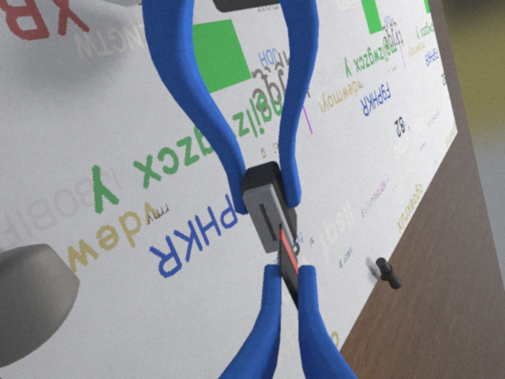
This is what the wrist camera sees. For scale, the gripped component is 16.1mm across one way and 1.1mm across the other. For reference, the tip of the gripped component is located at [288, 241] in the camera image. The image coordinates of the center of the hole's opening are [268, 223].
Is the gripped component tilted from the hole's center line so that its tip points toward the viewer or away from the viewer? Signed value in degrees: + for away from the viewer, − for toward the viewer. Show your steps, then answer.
Tip at [288, 241]
20 mm back along its center line: [289, 278]
If it were straight, that would be at [287, 278]
The difference has a component of 0.7 px toward the viewer
At about 2.56 px/mm, that's 0.7 / 2.56 = 0.3 mm
Its tail end leans asin(0.3 / 20) = 1° that way, so its tip points away from the viewer
So: 1

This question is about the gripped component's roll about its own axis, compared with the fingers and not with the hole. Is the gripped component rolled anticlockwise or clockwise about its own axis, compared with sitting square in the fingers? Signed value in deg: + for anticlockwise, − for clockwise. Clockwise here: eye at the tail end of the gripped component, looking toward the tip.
20

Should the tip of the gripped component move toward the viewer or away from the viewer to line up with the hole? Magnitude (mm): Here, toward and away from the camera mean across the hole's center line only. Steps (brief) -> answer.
Tip at [288, 241], hole at [268, 223]
Gap along the axis ≈ 8.5 mm
Pushed straight in, it lands at [289, 228]
Its miss has a component of 3.4 px away from the viewer
Scale that way ≈ 2.28 px/mm
Offset = 3.4 / 2.28 = 1.5 mm
So: Toward, 1.5 mm
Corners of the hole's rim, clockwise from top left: [258, 205], [262, 204], [277, 240], [273, 241]
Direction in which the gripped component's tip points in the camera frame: [0.07, -0.44, 0.89]
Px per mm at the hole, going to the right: 2.7
